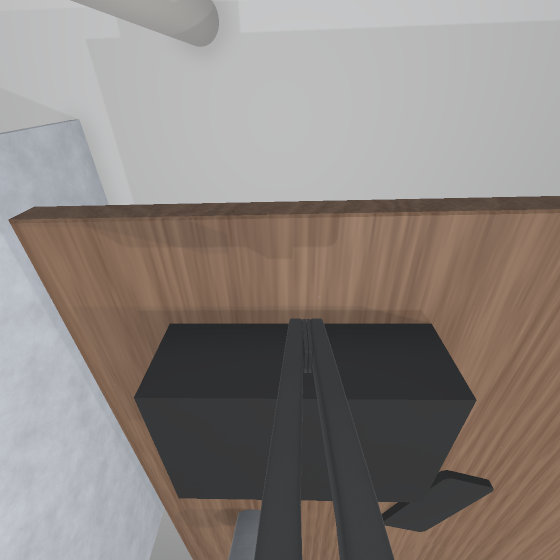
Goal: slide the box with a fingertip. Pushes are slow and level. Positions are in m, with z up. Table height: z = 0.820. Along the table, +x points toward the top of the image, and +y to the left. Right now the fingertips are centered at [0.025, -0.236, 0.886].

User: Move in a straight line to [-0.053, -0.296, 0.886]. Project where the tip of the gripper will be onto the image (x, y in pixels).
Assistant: [386, 414]

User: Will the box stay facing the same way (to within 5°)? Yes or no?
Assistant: No
